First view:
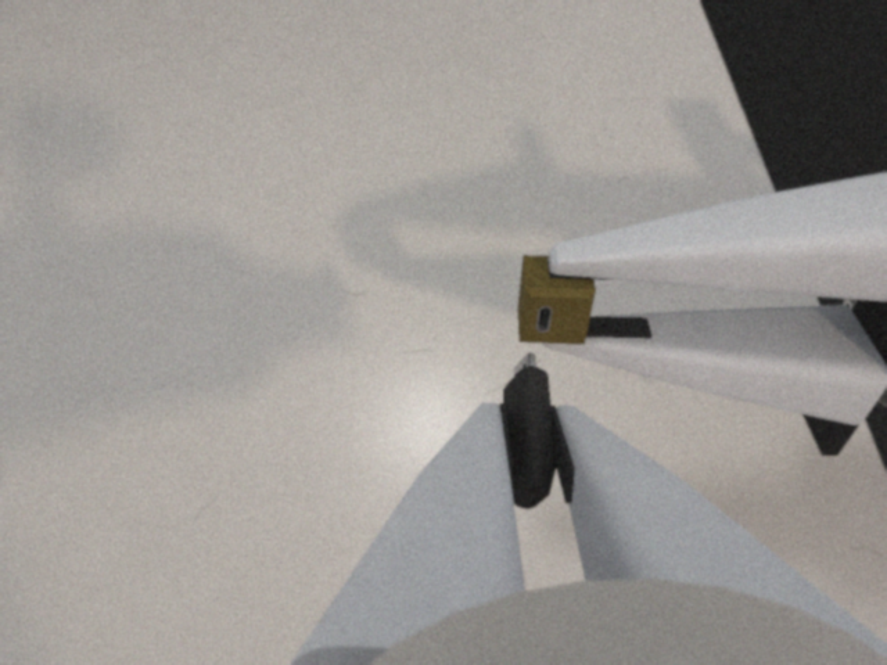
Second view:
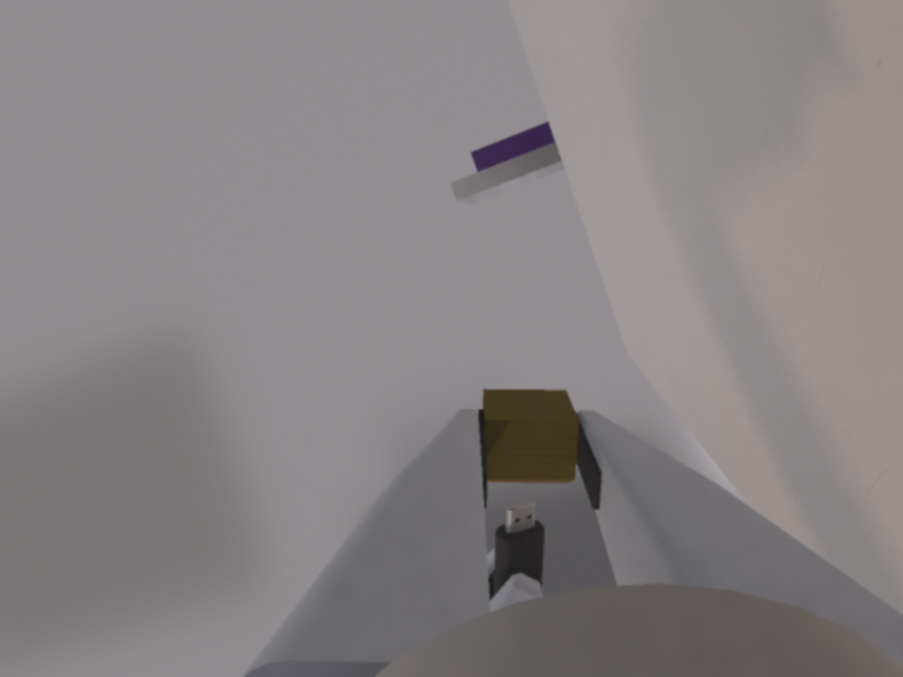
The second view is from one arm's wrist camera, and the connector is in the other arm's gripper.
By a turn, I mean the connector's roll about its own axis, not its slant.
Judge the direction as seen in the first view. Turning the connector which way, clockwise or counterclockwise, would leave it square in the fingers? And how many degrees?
28 degrees counterclockwise
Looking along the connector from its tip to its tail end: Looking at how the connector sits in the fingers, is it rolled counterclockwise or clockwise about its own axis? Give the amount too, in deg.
28 degrees counterclockwise
